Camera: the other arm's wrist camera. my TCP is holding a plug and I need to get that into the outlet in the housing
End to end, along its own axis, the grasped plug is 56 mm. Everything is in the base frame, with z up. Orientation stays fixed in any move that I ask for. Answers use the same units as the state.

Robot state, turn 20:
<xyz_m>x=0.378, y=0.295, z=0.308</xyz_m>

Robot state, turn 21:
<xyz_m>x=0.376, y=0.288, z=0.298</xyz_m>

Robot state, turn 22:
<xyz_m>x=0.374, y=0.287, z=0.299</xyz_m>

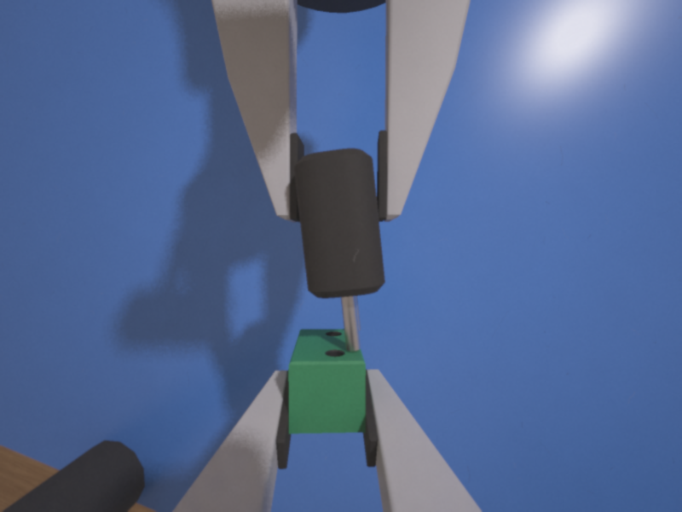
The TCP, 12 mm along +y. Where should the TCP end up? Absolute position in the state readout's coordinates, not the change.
x=0.374, y=0.299, z=0.299
